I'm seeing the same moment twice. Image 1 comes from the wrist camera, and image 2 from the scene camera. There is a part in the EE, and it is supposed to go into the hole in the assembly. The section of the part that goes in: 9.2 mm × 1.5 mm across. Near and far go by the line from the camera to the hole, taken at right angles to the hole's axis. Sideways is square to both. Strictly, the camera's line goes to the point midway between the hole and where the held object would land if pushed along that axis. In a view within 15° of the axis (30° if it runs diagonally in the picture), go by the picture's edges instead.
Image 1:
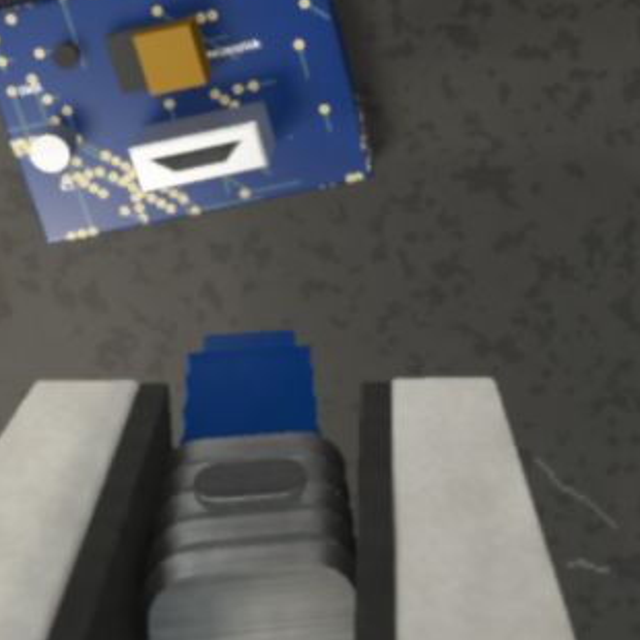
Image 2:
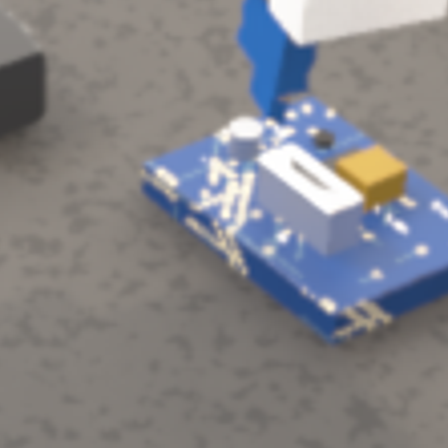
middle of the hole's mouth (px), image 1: (197, 159)
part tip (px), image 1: (249, 338)
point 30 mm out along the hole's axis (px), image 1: (136, 286)
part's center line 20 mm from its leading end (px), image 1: (251, 452)
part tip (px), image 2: (263, 105)
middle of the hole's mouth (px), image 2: (311, 175)
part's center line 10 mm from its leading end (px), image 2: (276, 42)
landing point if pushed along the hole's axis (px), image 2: (254, 227)
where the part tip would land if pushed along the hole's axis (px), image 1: (271, 255)
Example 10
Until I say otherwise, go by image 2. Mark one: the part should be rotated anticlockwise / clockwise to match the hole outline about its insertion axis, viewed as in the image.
anticlockwise
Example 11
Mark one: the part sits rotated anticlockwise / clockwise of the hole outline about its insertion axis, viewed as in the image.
clockwise
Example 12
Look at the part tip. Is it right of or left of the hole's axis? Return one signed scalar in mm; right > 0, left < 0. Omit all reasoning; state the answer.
-6.9
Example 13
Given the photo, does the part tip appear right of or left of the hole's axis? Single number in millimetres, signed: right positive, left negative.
-6.9
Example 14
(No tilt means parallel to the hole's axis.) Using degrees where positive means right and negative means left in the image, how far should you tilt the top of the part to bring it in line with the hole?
-6°
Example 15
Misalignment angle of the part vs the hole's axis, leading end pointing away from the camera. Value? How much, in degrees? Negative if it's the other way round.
6
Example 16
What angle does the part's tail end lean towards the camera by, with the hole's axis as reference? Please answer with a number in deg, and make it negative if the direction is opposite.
6
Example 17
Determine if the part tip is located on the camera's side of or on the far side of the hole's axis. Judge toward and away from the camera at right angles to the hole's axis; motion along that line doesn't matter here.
camera's side
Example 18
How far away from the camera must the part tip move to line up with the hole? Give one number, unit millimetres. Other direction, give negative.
12.8
